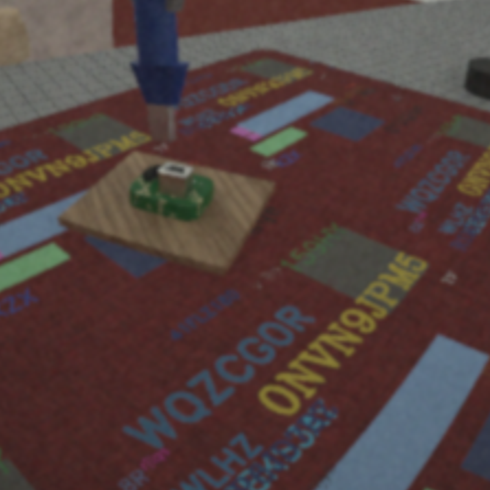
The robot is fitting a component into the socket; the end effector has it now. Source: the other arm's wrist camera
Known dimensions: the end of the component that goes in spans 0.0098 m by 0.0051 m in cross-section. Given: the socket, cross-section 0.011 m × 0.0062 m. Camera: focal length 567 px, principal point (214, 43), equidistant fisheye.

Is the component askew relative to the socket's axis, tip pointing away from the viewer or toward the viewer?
Toward
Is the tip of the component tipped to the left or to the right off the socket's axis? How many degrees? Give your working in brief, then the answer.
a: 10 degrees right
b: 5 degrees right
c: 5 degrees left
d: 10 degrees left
Tip at (165, 139)
30 mm back along its center line: (158, 53)
If it were straight, that would be at (165, 57)
The difference has a component of 8.1 px to the left
At about 3.0 px/mm, that's 8.1 / 3.0 = 2.7 mm
Its upper end leans asin(2.7 / 30) = 5° that way, so its tip points to the right
Final answer: b
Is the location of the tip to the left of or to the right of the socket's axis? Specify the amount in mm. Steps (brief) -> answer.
Tip at (165, 139), socket at (176, 169)
Gap along the axis ≈ 58.2 mm
Pushed straight in, it lands at (165, 269)
Its miss has a component of 10.0 px to the left
Scale that way ≈ 2.19 px/mm
Offset = 10.0 / 2.19 = 4.6 mm
Final answer: Left, 4.6 mm
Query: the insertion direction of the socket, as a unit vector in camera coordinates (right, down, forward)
[-0.04, 0.96, 0.29]
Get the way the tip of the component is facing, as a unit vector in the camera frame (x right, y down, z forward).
[0.07, 0.99, 0.12]
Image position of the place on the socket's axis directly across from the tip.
(177, 63)
